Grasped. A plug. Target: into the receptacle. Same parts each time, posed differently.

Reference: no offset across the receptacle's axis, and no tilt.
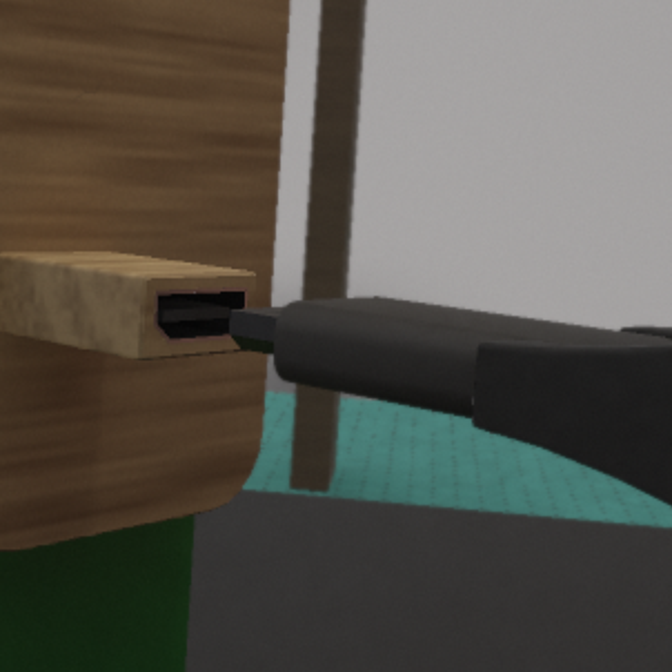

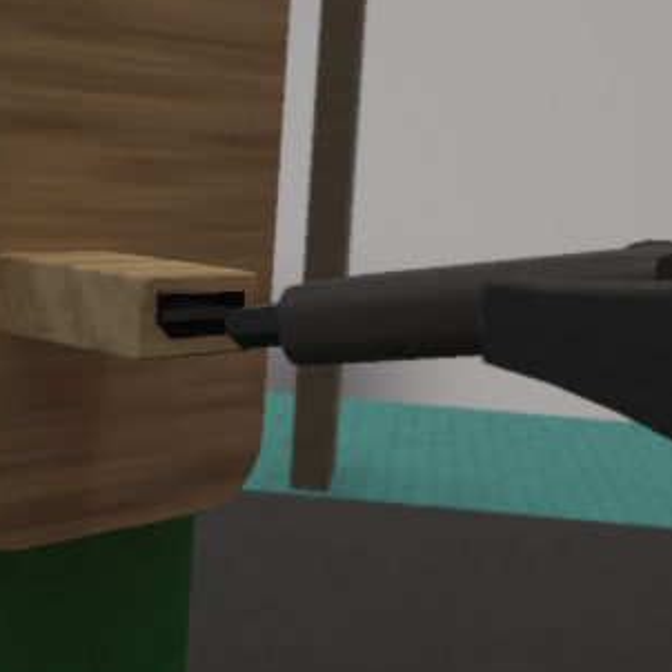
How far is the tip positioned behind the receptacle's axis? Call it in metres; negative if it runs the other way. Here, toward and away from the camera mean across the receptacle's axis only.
0.0000
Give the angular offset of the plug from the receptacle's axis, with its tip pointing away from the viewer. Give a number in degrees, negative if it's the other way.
-4
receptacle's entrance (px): (201, 314)
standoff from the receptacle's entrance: 0.0096 m

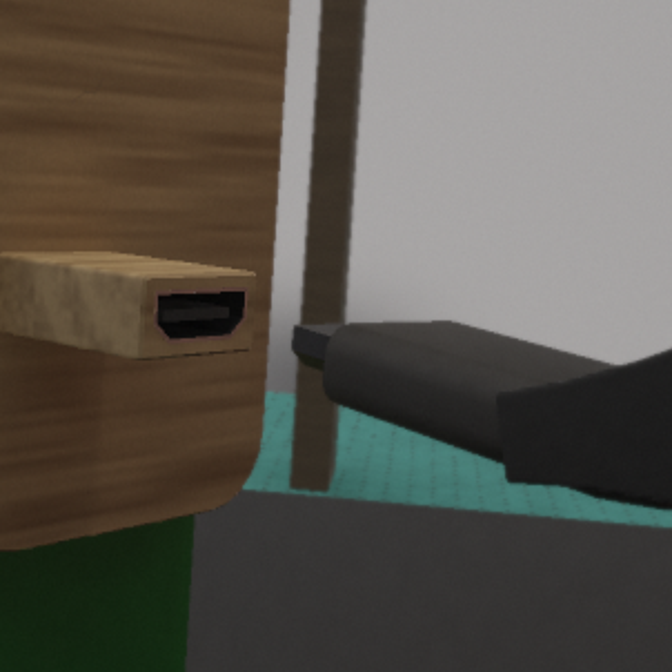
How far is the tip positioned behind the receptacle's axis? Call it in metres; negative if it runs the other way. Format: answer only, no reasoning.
0.0033
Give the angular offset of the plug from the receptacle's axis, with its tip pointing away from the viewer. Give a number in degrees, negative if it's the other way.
10
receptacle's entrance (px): (201, 314)
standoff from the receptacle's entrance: 0.0183 m

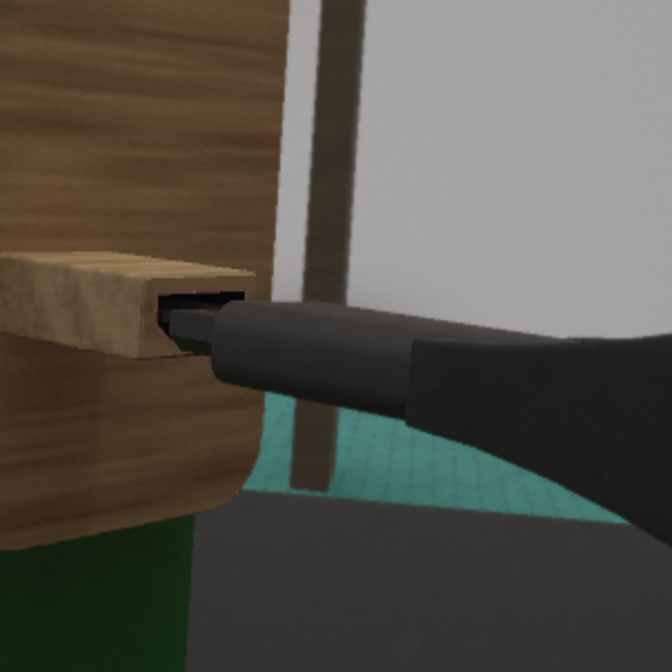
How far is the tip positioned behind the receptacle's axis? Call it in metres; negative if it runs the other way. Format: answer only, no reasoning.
-0.0071
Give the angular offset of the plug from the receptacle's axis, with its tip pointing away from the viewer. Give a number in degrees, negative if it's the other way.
0
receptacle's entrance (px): (201, 314)
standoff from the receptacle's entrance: 0.0087 m

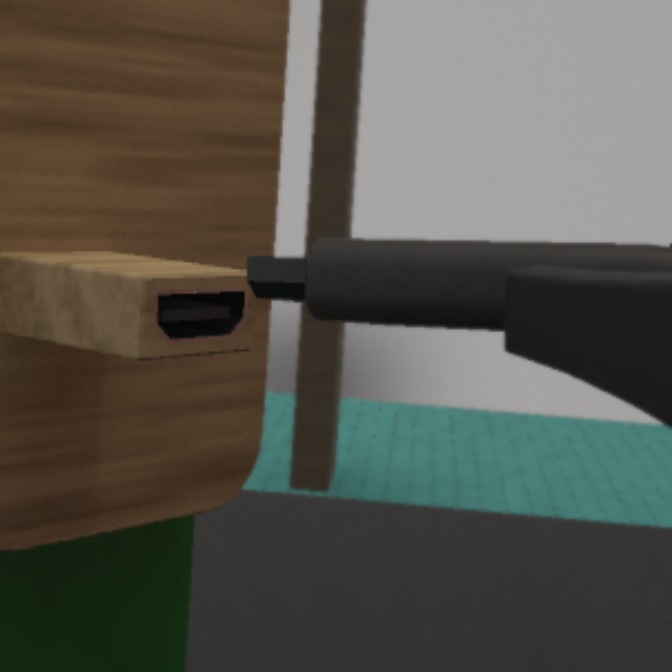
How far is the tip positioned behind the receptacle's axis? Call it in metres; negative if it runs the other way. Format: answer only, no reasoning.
-0.0013
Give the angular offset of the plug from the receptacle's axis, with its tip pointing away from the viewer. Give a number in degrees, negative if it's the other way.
-9
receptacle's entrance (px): (201, 314)
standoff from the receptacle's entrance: 0.0121 m

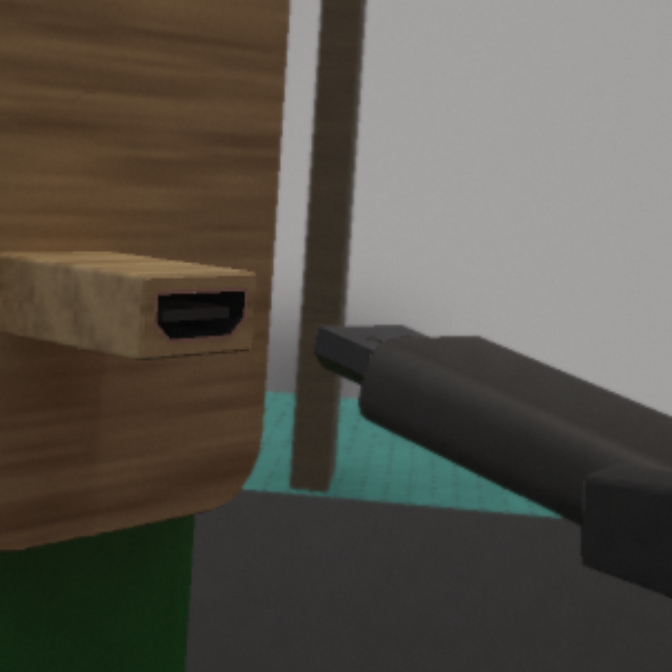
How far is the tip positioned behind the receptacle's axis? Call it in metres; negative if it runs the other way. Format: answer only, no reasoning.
-0.0019
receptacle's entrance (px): (201, 314)
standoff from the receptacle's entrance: 0.0245 m
